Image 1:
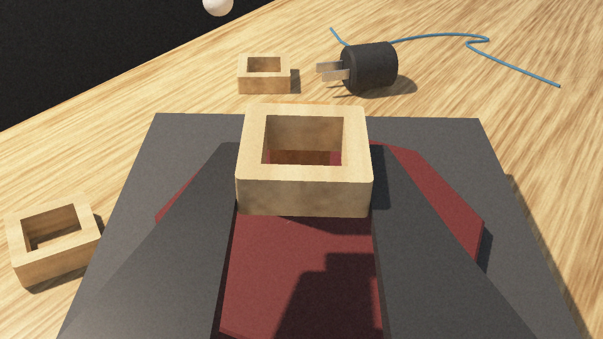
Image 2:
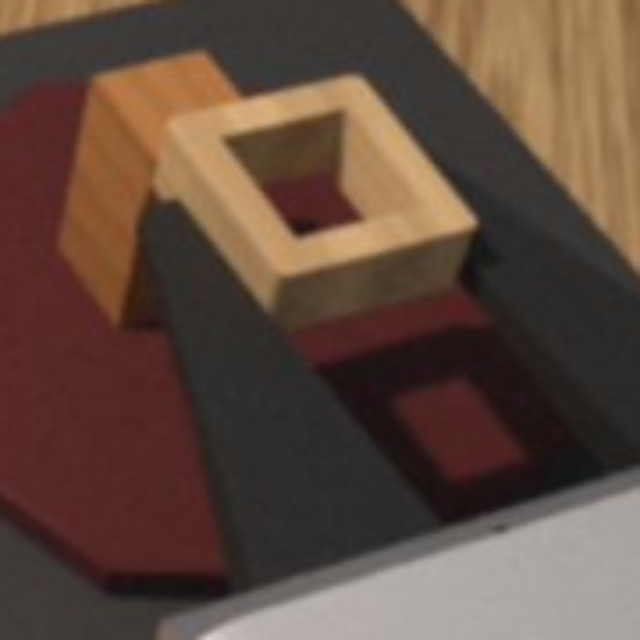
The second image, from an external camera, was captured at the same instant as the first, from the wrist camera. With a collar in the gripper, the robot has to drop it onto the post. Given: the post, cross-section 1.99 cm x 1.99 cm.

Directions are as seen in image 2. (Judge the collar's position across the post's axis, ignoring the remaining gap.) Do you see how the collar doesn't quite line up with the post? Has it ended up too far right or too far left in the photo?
It's ended up too far right.
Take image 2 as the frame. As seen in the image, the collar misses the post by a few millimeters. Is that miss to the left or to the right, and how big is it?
To the right, 22.3 mm
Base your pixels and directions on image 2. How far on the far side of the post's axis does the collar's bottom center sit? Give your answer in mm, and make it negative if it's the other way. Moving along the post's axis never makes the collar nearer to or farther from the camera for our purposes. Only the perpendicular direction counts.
-24.9
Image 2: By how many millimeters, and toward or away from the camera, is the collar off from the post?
24.9 mm toward the camera.
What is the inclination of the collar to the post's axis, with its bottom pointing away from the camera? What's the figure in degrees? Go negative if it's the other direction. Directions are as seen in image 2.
1
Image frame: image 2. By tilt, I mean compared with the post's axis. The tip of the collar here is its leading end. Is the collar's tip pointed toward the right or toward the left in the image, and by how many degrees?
Toward the left, 2°
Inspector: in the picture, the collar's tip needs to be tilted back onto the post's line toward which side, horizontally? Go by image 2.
Right
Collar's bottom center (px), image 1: (303, 174)
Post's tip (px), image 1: (300, 116)
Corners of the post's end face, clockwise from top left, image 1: (272, 100), (329, 101), (331, 133), (268, 132)
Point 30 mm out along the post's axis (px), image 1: (301, 31)
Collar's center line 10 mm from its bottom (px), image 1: (304, 145)
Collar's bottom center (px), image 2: (301, 233)
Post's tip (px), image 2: (179, 103)
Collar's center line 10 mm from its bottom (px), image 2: (317, 183)
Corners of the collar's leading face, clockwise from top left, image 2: (147, 180), (339, 134), (457, 286), (261, 339)
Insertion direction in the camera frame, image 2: [-0.14, 0.71, 0.69]
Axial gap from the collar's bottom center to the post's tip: 2.1 mm
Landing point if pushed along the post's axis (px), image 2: (298, 243)
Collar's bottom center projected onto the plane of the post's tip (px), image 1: (303, 179)
